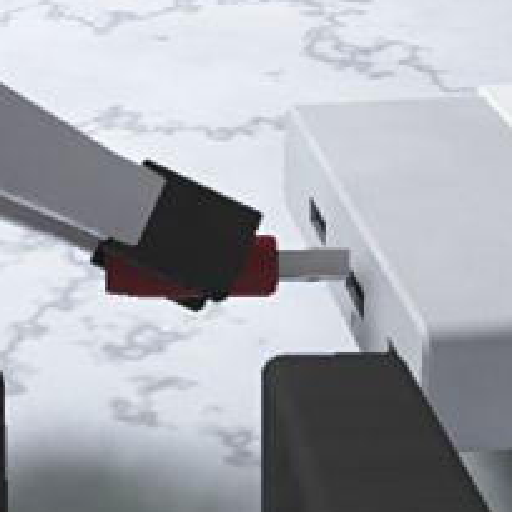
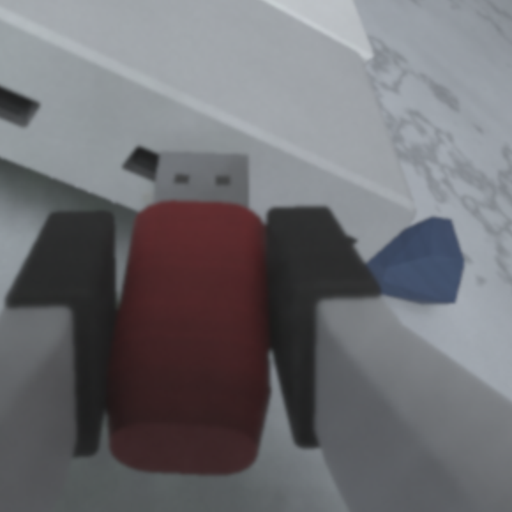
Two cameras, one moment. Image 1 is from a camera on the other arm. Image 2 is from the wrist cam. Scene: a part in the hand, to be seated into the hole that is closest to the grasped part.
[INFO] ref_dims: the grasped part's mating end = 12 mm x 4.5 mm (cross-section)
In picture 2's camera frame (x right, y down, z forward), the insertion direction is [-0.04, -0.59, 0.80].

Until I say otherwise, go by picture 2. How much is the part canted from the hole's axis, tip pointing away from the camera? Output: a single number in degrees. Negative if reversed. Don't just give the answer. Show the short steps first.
If it were straight, the part would be seen about 44° from end-on
It's seen about 40° from end-on
Its rear end leans 44 - 40 = 4° nearer to the camera, so its tip points further from the camera
=> 4
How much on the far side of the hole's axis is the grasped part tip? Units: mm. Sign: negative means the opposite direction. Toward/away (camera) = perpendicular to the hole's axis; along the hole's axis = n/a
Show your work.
Picture 2: tip at [204, 164], hole at [167, 172]
Picture 1: tip at [345, 265], hole at [354, 289]
Let g be the gap along the axis, d the offset away from picture 2's camera, and s the offset to the right in picture 2
s ≈ 5.1 mm
In picture 2 it looks -1.1 mm out along the axis: 0.7 g + 0.72 d - 0.02 s = -1.1
In picture 1 it looks 1.2 mm out along the axis: 0.97 g - 0.02 d - 0.24 s = 1.2
Solving: g = 2.4 mm, d = -3.7 mm
=> -3.7
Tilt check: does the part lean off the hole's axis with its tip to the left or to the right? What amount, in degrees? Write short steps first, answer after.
Tip at [204, 164]
30 mm back along its center line: [190, 356]
If it were straight, that would be at [214, 366]
The difference has a component of 24.6 px to the left
At about 9.77 px/mm, that's 24.6 / 9.77 = 2.5 mm
Its rear end leans asin(2.5 / 30) = 5° that way, so its tip points to the right
=> right, 5°
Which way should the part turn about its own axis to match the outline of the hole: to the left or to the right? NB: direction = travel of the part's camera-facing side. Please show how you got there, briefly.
Across its tip, its midline runs from [160, 162] to [248, 166]
Matched to the hole, that would run from [166, 144] to [241, 183]
So it's rolled about 32° to the left
=> right
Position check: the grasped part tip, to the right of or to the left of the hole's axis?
right
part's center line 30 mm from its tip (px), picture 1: [165, 267]
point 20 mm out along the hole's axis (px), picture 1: [238, 297]
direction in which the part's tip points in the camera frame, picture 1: [1.00, -0.01, 0.05]
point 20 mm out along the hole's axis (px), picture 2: [167, 290]
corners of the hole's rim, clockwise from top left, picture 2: [137, 144], [215, 177], [196, 199], [119, 168]
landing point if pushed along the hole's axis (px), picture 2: [203, 152]
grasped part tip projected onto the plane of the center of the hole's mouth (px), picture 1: [359, 264]
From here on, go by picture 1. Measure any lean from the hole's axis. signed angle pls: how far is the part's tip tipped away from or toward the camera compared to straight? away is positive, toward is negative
-5°
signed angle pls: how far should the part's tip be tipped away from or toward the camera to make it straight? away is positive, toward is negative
+5°
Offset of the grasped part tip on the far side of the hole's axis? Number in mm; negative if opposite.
-4.8
